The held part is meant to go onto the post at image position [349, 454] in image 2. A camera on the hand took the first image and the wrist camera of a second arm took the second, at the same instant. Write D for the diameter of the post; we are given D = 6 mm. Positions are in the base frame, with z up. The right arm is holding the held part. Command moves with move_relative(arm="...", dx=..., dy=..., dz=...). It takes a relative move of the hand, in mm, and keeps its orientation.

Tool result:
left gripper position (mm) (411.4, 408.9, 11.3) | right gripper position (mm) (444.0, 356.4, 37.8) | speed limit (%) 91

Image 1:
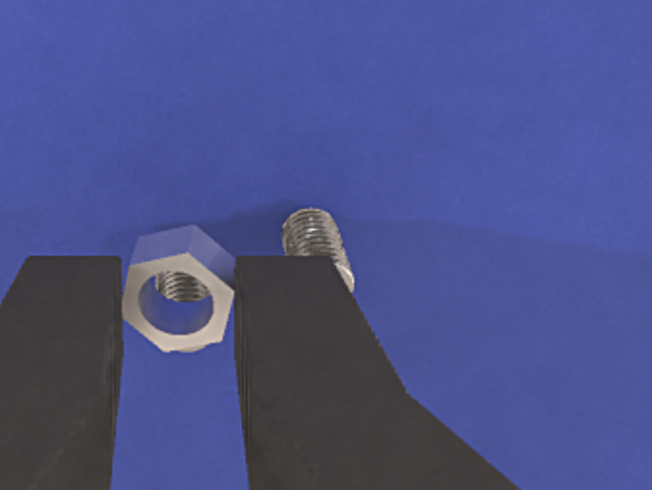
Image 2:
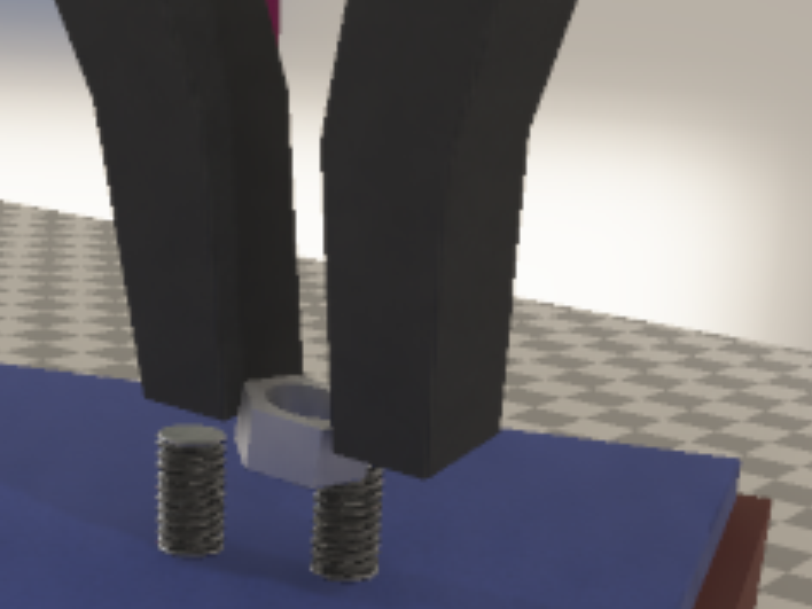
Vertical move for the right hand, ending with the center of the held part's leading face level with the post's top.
move_relative(arm="right", dx=0.0, dy=0.0, dz=-1.0)
